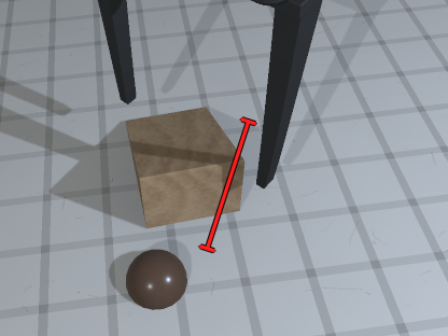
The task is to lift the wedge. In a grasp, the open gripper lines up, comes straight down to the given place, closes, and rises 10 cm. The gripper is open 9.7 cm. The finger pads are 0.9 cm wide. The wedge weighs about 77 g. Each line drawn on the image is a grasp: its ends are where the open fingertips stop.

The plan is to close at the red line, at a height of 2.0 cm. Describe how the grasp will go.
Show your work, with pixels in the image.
Open fingertips: (207, 248) and (248, 121)
Way in: clear.
The fingers overlap it by 2.8 cm from their tips.
They meet a corner or a slope.
That's too steep for friction to hold.
Answer: It slips out as the fingers close.
